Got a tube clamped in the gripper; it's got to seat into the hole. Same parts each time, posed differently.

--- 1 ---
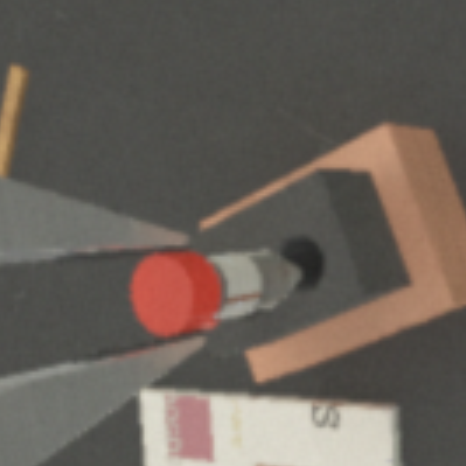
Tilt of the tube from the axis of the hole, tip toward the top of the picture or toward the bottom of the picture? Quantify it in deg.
0°
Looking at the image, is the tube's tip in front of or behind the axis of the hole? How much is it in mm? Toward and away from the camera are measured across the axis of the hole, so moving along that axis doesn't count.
4.9 mm in front
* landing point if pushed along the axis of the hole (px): (316, 270)
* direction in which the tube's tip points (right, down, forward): [0.45, -0.10, 0.89]

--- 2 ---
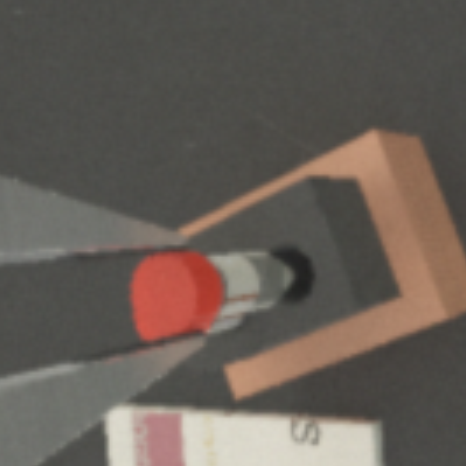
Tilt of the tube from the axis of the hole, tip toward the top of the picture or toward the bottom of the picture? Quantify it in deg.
0°
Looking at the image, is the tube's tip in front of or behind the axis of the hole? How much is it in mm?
0.0 mm
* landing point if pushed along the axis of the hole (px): (288, 275)
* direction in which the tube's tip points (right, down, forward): [0.39, -0.09, 0.92]

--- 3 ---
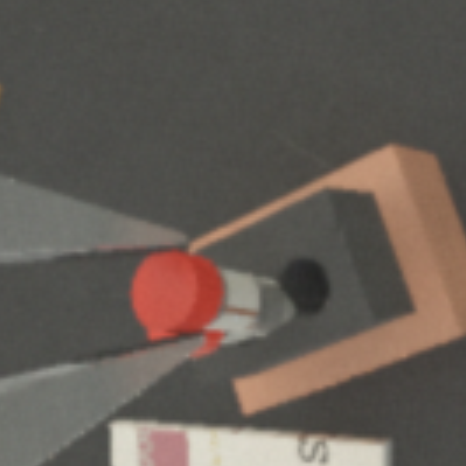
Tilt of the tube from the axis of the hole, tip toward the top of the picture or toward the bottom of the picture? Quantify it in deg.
10° down
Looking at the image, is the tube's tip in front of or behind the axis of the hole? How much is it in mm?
4.5 mm behind
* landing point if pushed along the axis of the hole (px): (290, 311)
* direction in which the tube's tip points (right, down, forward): [0.40, 0.13, 0.91]

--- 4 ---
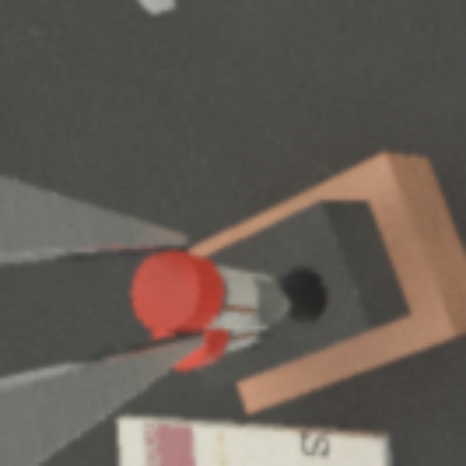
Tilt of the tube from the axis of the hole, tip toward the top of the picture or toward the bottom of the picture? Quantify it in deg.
10° down
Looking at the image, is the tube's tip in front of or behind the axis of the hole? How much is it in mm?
1.6 mm behind
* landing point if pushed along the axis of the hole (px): (297, 302)
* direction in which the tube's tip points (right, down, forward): [0.36, 0.10, 0.93]

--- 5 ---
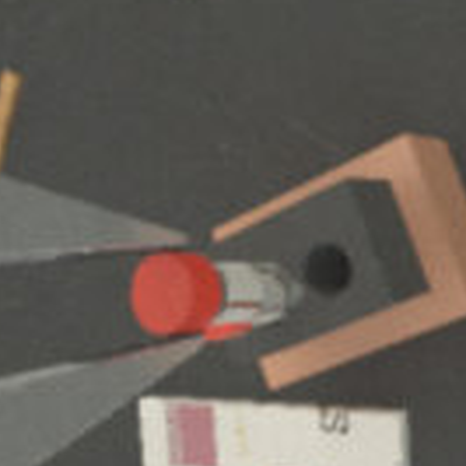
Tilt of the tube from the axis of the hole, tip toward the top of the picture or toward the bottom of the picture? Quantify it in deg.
6° down
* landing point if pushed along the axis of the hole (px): (328, 285)
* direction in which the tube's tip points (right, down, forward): [0.46, 0.01, 0.89]

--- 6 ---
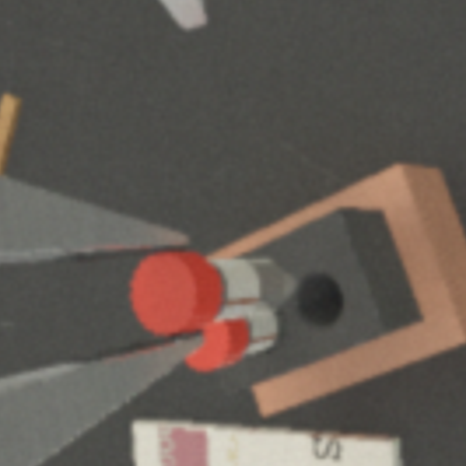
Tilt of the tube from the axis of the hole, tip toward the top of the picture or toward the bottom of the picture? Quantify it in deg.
2° down
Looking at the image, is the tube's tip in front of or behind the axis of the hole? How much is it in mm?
1.1 mm in front
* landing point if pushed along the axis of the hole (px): (318, 280)
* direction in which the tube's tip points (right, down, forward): [0.41, -0.04, 0.91]

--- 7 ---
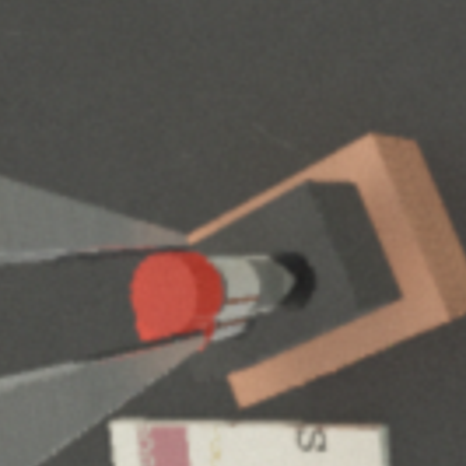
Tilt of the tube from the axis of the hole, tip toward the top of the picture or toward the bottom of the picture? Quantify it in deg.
2° down
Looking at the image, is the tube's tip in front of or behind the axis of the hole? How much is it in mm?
0.1 mm behind
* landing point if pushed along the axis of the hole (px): (289, 280)
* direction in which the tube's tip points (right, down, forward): [0.39, -0.06, 0.92]

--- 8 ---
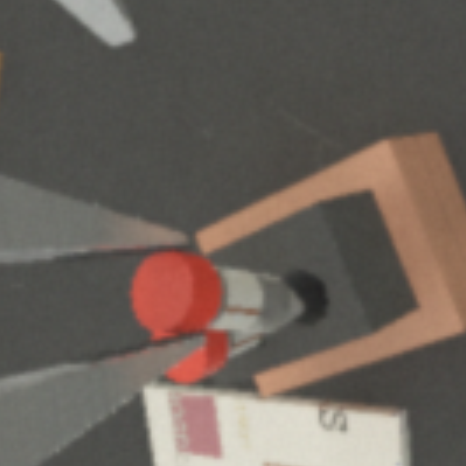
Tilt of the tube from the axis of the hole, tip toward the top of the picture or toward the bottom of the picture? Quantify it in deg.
18° down
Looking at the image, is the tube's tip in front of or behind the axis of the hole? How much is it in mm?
0.7 mm behind
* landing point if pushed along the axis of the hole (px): (303, 305)
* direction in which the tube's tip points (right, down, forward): [0.46, 0.10, 0.88]
